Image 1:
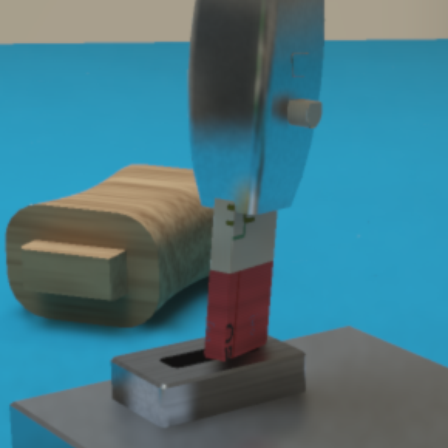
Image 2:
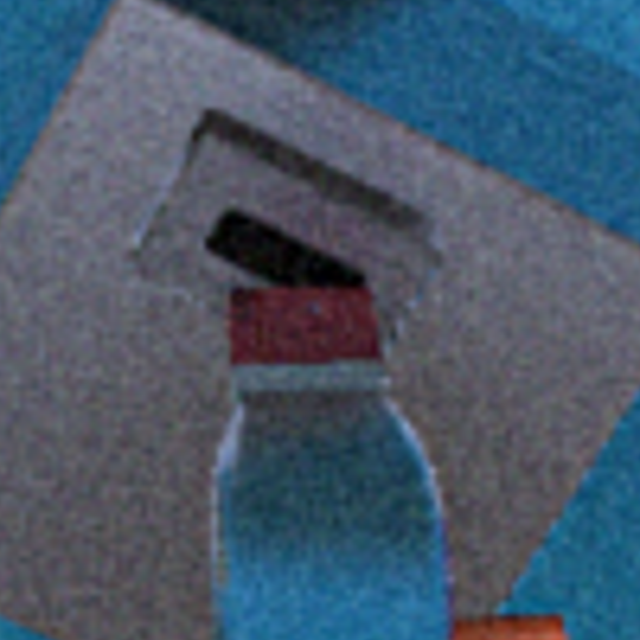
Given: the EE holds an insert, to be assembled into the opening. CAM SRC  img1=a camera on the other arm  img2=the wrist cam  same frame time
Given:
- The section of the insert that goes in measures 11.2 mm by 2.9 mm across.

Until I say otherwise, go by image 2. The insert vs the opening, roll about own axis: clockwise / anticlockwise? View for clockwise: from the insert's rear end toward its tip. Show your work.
Across its tip, its midline runs from (231,304) to (367,302)
Matched to the opening, that would run from (239,276) to (359,329)
So it's rolled about 27° anticlockwise
So: anticlockwise
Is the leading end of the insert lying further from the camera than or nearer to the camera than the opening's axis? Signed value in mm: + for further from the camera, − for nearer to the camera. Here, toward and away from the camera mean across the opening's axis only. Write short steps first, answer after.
Image 2: tip at (299,303), opening at (286,262)
Image 1: tip at (236,350), opening at (209,354)
Let g be the gap along the axis, d the offset away from image 2's camera, and s the offset to the right in image 2
s ≈ 1.4 mm
In image 2 it looks 3.0 mm out along the axis: 0.45 g + 0.89 d - 0.01 s = 3.0
In image 1 it looks 0.4 mm out along the axis: 0.94 g - 0.19 d + 0.27 s = 0.4
Solving: g = 0.6 mm, d = 3.1 mm
So: +3.1
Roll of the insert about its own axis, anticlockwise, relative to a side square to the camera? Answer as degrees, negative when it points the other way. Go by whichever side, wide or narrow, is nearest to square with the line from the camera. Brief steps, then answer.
Across its tip, its midline runs from (231,304) to (367,302)
Square to the camera, that would run from (231,310) to (367,295)
So it's rolled about 6° clockwise
So: -6
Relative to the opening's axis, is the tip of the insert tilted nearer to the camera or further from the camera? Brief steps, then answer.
Tip at (299,303)
30 mm back along its center line: (322,530)
If it were straight, that would be at (281,514)
The difference has a component of 13.4 px further from the camera
At about 13.14 px/mm, that's 13.4 / 13.14 = 1.0 mm
Its rear end leans asin(1.0 / 30) = 2° that way, so its tip points nearer to the camera
So: nearer
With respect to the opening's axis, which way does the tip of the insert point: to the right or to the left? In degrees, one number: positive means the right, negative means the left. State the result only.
-5
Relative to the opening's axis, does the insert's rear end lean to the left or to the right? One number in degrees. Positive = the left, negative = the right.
-5
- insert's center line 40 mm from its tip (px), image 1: (259,34)
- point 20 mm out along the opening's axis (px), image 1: (207,202)
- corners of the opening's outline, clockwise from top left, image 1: (156,359), (242,340), (262,349), (174,369)
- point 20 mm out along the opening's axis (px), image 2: (273,391)
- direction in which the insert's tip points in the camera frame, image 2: [-0.08, -0.31, 0.95]
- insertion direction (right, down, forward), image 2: [0.01, -0.27, 0.96]
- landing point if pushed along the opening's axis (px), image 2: (300,299)
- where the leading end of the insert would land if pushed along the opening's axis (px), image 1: (236,355)
